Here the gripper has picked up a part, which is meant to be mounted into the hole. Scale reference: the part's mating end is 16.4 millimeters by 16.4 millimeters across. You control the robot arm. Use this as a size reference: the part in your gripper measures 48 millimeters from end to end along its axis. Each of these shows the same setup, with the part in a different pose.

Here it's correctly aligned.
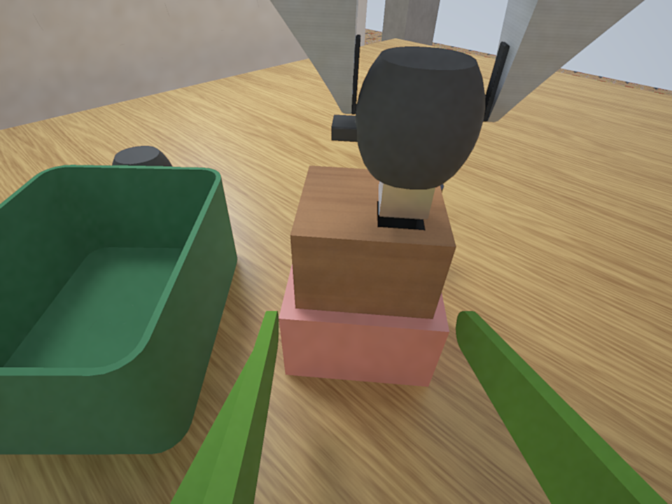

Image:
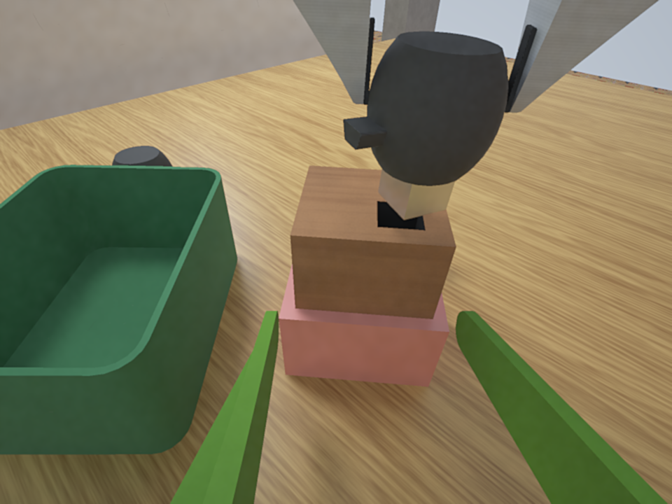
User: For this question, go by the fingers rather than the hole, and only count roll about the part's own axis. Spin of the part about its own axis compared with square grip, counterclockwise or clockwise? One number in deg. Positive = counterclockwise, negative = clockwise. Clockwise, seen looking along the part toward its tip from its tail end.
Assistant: 28.9
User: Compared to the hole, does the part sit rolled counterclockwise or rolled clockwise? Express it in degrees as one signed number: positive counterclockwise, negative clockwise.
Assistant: 28.9
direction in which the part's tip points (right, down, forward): [-0.07, 0.75, 0.66]
